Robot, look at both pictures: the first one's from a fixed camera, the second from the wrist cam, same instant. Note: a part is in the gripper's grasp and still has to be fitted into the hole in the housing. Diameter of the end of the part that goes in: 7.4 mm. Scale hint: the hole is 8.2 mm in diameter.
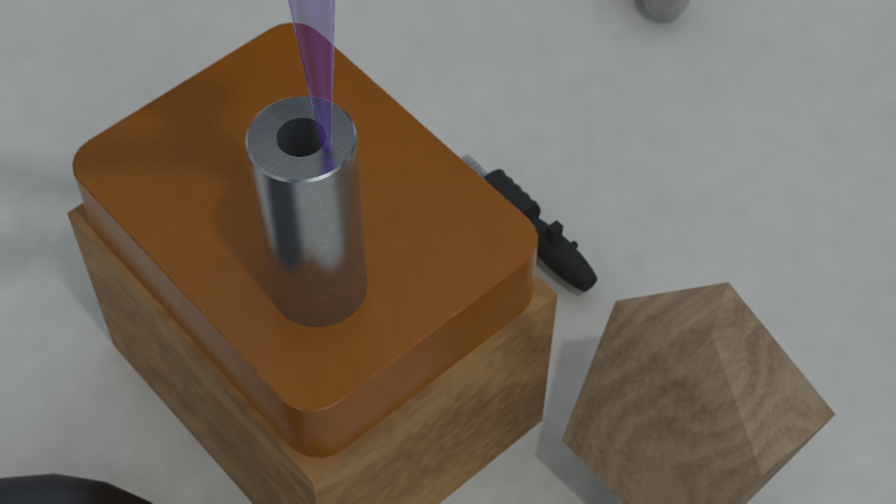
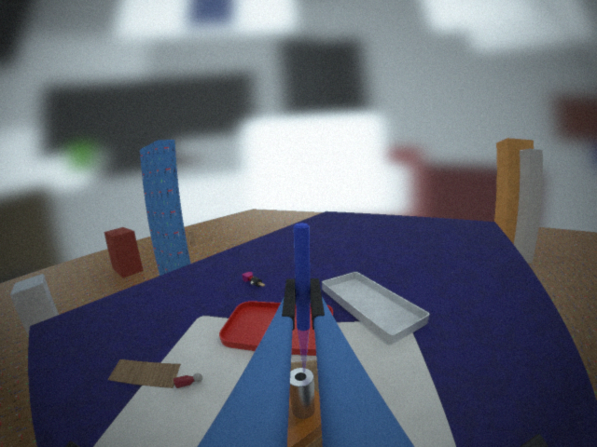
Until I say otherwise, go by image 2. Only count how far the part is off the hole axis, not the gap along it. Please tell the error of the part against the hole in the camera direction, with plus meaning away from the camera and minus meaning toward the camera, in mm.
+4.2 mm
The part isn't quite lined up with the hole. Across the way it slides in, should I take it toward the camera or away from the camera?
toward
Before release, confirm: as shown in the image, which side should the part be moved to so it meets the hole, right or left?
Left
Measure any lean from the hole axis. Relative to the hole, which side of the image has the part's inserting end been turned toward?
Left
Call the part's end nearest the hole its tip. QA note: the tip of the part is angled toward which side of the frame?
Left
